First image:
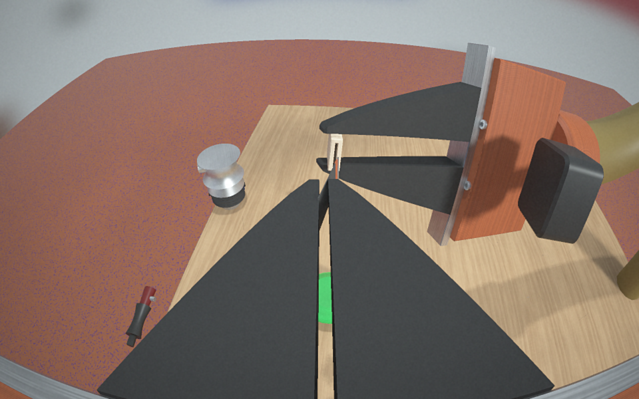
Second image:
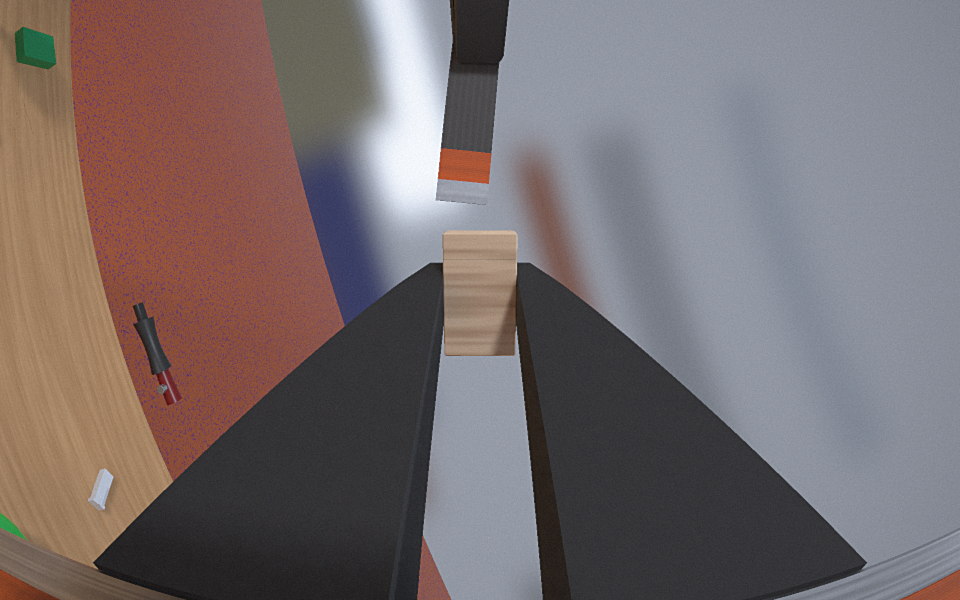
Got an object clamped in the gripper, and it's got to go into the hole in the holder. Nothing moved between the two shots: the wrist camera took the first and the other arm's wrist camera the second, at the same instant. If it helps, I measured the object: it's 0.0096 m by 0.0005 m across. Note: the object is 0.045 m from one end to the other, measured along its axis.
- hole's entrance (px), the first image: (335, 155)
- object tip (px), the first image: (338, 168)
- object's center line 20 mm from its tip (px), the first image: (331, 184)
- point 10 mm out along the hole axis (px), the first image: (336, 164)
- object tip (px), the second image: (461, 202)
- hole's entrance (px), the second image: (479, 231)
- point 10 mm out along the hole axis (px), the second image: (479, 178)
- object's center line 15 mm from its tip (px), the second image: (468, 126)
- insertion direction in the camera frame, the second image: [0.00, 0.98, 0.21]
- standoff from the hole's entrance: 6 mm
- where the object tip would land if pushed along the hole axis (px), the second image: (461, 231)
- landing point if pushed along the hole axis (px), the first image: (337, 163)
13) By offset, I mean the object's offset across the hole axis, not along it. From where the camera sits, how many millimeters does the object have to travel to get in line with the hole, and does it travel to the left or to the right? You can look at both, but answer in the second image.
3 mm, to the right
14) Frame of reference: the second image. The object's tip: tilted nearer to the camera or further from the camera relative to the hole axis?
nearer
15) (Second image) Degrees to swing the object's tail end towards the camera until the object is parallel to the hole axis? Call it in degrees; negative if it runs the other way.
9.7
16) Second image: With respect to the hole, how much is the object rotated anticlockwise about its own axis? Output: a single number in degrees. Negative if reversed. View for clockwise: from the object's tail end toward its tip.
5.9
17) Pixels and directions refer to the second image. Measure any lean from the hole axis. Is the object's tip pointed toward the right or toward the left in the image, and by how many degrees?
Toward the left, 5.0°
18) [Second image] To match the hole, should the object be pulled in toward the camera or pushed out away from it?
Pushed out
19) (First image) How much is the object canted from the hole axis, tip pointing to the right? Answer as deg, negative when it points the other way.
8.4
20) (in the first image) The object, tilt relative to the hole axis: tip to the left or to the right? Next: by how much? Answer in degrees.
8.4 degrees right
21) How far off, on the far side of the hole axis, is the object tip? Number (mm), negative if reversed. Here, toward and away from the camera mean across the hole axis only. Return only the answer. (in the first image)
4
